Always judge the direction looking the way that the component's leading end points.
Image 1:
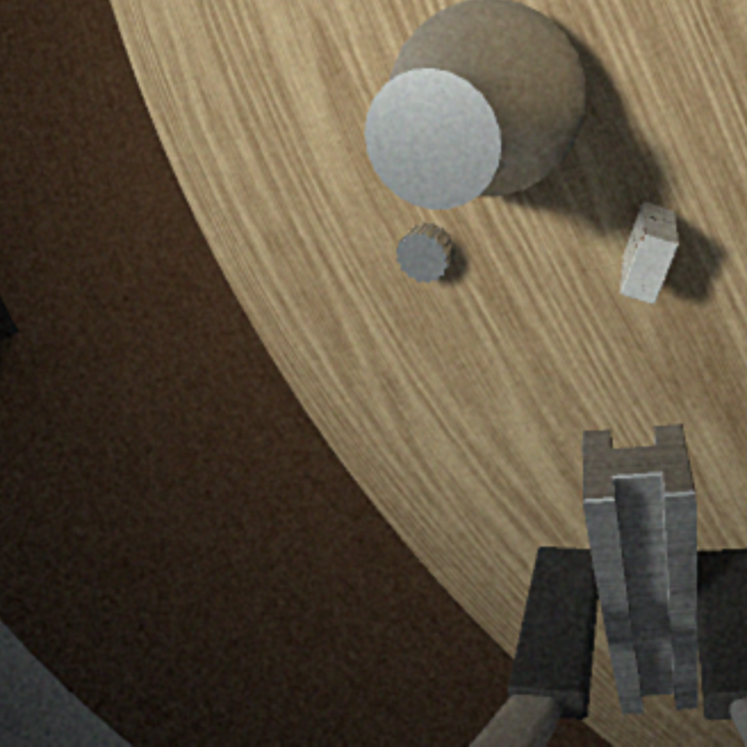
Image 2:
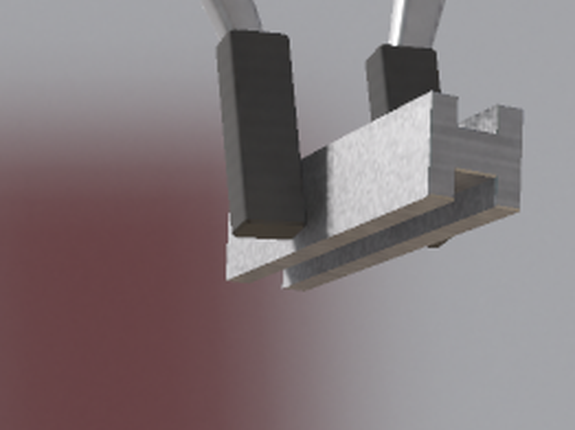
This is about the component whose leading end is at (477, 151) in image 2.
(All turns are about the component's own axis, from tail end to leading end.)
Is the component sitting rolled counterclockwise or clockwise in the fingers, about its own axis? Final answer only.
counterclockwise
